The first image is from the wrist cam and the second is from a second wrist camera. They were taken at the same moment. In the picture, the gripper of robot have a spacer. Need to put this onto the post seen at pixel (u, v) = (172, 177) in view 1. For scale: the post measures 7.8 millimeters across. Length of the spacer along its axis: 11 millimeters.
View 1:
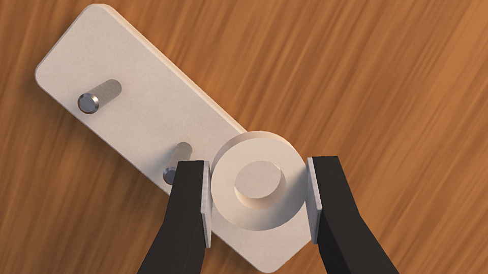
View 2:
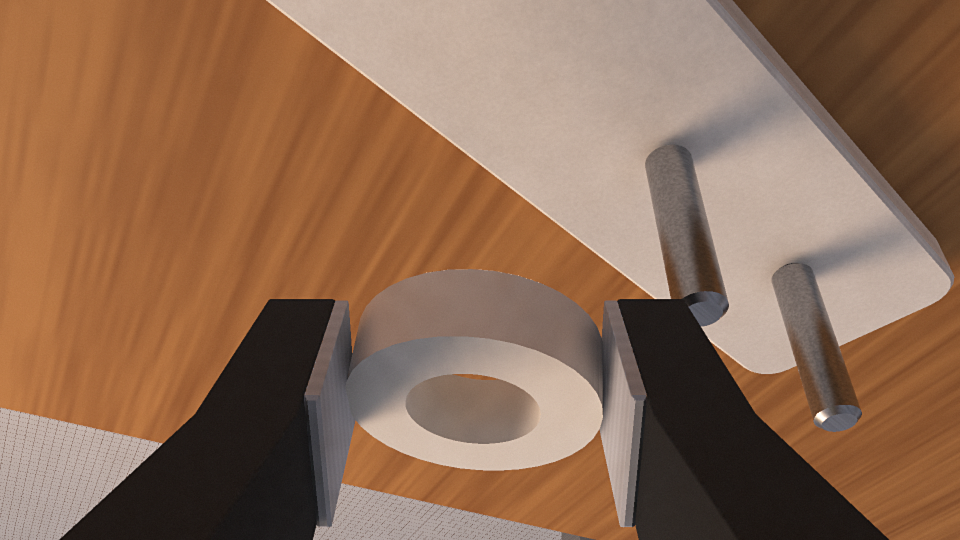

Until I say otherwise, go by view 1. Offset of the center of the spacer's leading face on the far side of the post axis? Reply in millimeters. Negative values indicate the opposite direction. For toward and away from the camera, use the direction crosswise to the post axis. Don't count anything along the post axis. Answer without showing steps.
-8
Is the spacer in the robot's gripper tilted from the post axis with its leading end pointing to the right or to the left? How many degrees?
5° left
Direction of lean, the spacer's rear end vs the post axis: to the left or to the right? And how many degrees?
5° right
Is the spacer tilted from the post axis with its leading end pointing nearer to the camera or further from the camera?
Further
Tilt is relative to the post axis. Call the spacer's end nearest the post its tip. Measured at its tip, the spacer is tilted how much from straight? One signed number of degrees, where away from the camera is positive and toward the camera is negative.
+3°
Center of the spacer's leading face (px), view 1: (256, 175)
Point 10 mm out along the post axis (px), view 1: (168, 187)
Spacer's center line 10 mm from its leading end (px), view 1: (260, 185)
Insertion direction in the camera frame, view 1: [0.00, -0.29, 0.96]
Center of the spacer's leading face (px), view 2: (479, 345)
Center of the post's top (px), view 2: (702, 314)
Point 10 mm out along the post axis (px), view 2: (715, 372)
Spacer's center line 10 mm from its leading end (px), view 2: (473, 407)
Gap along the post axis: 4 mm
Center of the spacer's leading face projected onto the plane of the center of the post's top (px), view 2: (479, 320)
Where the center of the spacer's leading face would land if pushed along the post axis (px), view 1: (256, 171)
